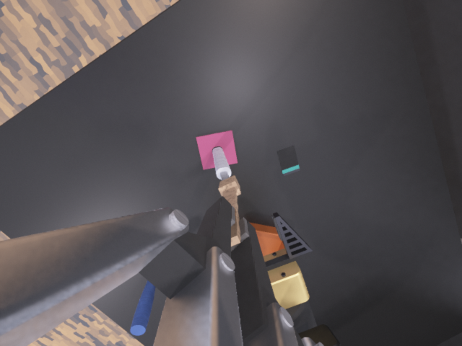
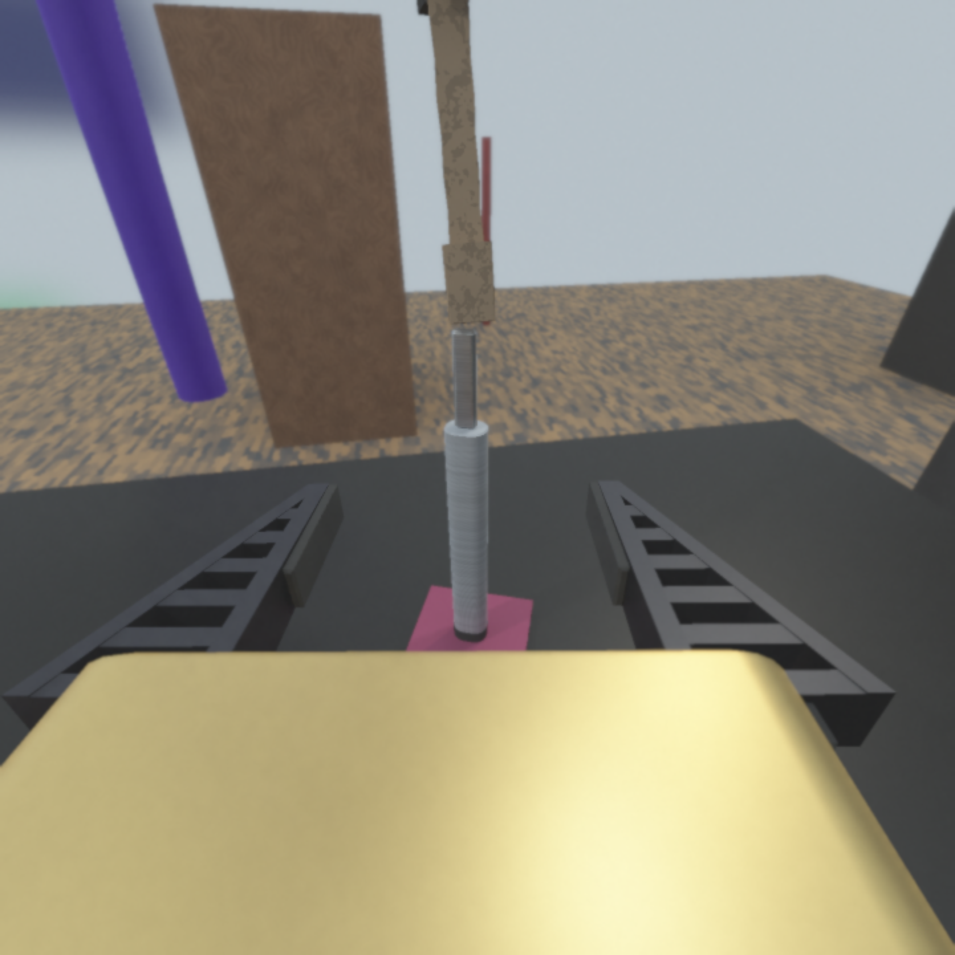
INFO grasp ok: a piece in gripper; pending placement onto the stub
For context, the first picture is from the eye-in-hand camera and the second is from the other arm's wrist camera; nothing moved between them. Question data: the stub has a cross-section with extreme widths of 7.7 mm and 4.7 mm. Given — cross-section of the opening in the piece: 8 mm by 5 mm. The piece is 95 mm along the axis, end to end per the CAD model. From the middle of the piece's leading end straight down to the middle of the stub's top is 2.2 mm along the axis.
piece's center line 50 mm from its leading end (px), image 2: (456,118)
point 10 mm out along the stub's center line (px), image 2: (463,294)
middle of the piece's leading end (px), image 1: (229,184)
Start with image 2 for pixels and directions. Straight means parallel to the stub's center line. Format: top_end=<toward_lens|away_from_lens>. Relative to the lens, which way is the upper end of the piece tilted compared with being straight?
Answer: top_end=away_from_lens
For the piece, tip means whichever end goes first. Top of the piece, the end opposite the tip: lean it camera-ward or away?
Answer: Camera-ward
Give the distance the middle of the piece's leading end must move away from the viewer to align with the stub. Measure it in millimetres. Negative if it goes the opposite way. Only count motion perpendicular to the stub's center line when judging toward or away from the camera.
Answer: -1
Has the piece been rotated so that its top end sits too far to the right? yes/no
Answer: no
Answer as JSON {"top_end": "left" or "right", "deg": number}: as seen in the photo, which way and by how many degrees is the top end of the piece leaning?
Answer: {"top_end": "left", "deg": 4}
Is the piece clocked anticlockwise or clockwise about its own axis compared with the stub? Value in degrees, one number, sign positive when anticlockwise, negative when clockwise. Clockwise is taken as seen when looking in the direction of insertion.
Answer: +14
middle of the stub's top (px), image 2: (464,329)
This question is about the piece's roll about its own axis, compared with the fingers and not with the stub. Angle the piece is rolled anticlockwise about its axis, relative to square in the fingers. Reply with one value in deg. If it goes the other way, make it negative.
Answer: -19
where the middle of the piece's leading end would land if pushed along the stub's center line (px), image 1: (229,183)
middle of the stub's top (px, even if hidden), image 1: (227,185)
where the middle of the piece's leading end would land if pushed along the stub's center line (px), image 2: (472,328)
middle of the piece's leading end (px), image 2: (472,320)
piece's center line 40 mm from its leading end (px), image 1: (229,199)
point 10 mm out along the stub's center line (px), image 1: (228,190)
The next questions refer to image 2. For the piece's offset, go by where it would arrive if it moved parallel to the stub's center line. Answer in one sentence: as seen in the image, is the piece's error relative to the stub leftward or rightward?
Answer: Its error is rightward.
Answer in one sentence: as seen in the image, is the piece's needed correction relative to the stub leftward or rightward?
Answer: Its needed correction is leftward.
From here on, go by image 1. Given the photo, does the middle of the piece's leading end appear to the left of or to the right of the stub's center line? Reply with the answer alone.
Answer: right
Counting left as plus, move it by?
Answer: 2 mm
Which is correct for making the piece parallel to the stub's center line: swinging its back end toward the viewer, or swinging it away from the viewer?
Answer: away
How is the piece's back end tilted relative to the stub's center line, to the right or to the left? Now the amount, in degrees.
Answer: left, 5 degrees
